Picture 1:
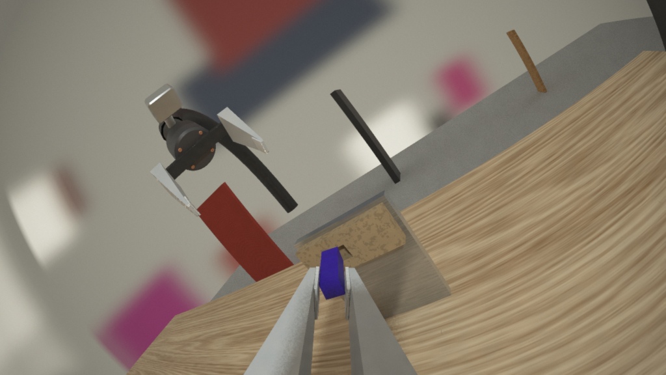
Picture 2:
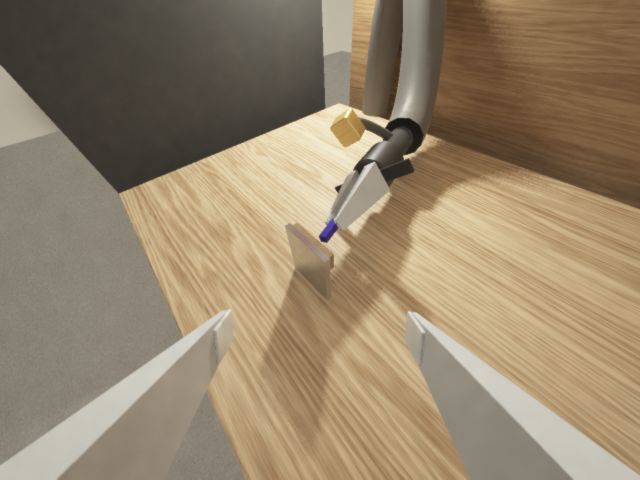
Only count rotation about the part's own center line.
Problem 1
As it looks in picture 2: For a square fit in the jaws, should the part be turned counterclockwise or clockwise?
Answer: Counterclockwise
